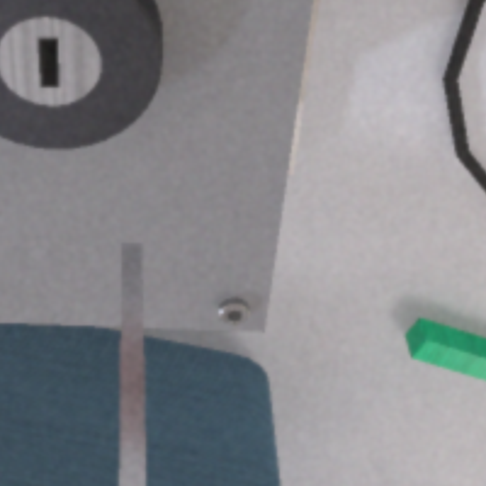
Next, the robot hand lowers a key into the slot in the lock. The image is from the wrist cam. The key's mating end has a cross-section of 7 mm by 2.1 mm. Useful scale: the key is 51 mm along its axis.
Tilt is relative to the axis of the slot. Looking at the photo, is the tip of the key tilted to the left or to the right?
To the left.
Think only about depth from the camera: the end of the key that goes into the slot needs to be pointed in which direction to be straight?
Away from the camera
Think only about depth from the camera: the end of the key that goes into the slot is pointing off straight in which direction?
Toward the camera
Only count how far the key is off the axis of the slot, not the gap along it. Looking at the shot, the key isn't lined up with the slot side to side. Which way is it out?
Right
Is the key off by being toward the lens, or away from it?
Away from the lens, 7.7 mm.
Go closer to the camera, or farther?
Closer.
